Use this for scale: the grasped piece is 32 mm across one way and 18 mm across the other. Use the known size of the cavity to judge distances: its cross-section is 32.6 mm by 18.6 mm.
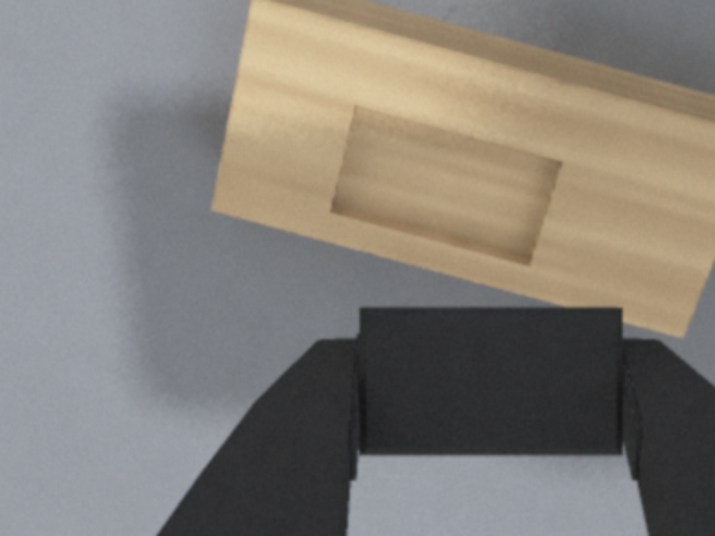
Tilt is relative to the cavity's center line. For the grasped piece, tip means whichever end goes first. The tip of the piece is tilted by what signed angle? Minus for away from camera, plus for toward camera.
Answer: -29°
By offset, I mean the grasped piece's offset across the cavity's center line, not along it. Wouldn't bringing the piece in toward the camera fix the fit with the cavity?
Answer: Yes
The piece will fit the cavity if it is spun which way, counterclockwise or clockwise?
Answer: clockwise
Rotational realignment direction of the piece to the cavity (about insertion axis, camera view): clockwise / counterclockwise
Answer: clockwise
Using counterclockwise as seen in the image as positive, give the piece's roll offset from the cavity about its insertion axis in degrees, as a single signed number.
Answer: 15
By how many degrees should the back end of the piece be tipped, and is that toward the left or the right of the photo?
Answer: 2°, toward the left.
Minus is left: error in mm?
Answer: 10.4 mm
